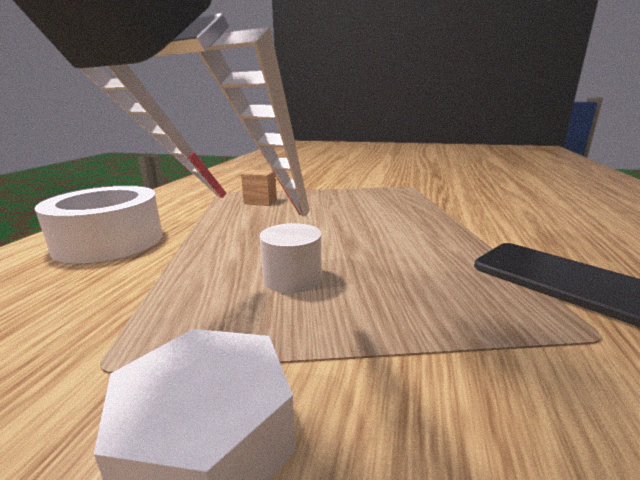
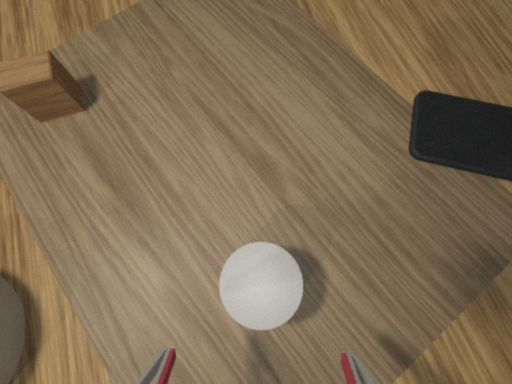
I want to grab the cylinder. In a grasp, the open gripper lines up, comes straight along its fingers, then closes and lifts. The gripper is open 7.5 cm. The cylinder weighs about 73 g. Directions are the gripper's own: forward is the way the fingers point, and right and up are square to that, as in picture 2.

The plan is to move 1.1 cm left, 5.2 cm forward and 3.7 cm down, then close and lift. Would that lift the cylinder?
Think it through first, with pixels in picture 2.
Open fingertips: (185, 331) and (298, 334)
Their height above the table: 1.1 cm
Way in: clear.
Between the pads: nothing. They close 0.4 cm to the side of it.
Answer: No.

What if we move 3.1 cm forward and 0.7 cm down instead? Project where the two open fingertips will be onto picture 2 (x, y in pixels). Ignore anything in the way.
(192, 317) and (325, 320)

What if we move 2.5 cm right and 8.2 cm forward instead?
(242, 260) and (345, 262)

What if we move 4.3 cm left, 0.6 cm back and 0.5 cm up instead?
(74, 351) and (246, 356)

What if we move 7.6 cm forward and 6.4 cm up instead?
(203, 175) and (319, 177)

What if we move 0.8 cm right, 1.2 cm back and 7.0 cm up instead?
(175, 220) and (394, 224)
